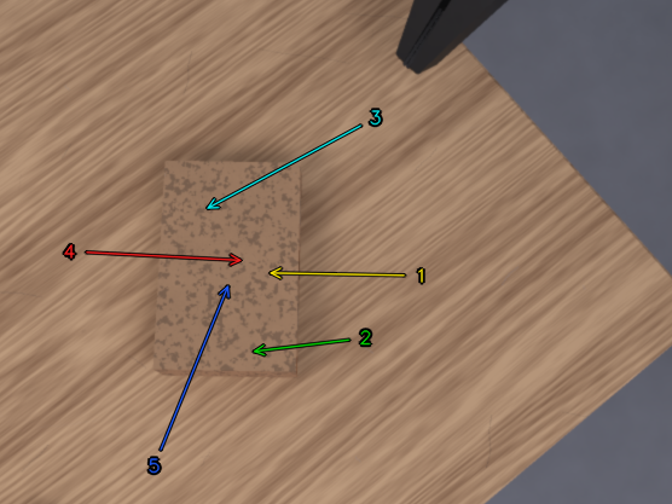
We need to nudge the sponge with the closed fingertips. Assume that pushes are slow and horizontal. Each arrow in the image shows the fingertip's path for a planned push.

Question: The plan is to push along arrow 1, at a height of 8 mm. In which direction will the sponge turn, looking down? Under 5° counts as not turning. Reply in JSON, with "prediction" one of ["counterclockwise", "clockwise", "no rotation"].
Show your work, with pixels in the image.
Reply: The push goes from (404, 275) to (271, 272).
In the image, it goes mostly left.
The center of mass is at (231, 270).
The push's line passes through the center of mass.
Pushing left, through the center of mass, slides it with almost no turn.
Answer: {"prediction": "no rotation"}
